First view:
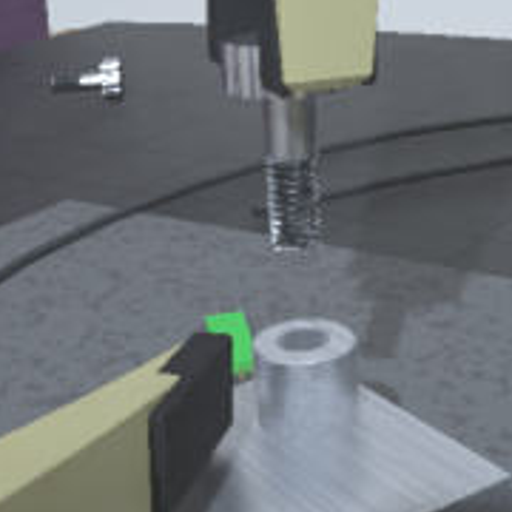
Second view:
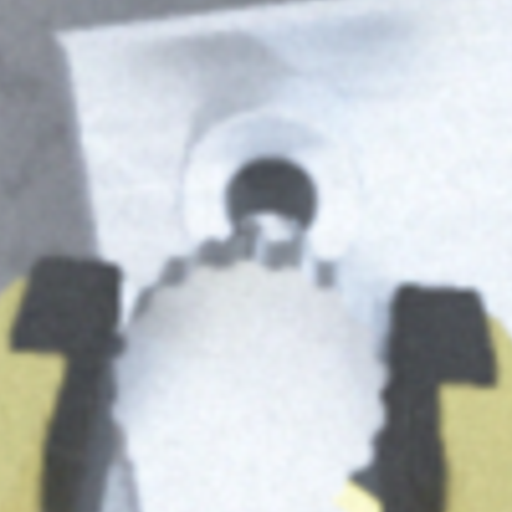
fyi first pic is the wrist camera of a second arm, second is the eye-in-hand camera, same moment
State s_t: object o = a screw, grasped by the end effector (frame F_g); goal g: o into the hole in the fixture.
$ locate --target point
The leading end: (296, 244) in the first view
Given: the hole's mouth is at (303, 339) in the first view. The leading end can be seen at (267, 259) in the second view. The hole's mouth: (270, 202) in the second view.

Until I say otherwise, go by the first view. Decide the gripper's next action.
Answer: It's lined up and straight, so guide it straight in.
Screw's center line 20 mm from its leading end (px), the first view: (290, 114)
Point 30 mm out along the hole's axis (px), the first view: (290, 154)
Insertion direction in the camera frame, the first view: [0.02, 0.92, 0.39]
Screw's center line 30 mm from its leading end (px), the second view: (249, 385)
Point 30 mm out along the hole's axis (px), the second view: (264, 319)
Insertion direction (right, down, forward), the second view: [0.07, -0.28, 0.96]
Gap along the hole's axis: 15.9 mm
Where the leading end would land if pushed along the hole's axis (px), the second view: (271, 201)
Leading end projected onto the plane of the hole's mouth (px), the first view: (303, 339)
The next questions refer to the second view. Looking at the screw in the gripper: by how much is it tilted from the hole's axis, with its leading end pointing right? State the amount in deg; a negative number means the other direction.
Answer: 1.5
